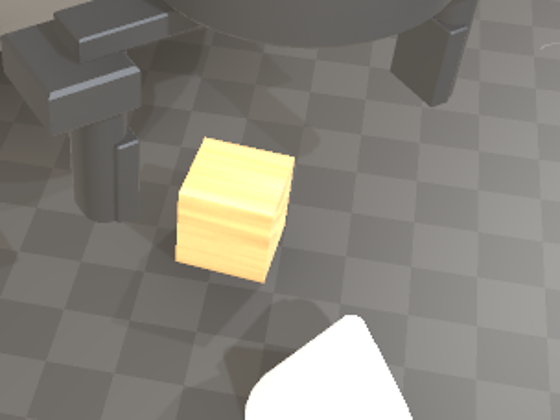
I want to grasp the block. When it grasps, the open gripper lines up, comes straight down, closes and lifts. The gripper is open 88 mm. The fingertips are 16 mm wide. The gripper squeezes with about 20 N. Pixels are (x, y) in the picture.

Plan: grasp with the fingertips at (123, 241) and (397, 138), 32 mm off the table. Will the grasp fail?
Yes.
